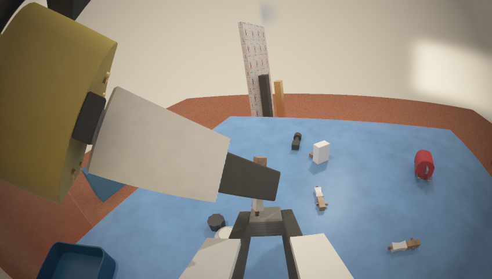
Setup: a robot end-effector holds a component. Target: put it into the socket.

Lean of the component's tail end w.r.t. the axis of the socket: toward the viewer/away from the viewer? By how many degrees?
0°
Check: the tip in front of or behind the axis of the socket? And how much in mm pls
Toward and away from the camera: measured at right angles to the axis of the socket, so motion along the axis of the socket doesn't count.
in front, 3 mm
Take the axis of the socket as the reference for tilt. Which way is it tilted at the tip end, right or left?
left
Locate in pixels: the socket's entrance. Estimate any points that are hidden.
(256, 215)
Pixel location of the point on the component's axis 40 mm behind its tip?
(259, 167)
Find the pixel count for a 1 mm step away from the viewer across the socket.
0.5
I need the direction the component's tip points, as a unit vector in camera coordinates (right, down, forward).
[-0.04, 1.00, 0.04]
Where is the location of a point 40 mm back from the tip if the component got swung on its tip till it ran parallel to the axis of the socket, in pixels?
(254, 167)
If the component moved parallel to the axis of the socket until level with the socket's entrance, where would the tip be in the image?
(257, 217)
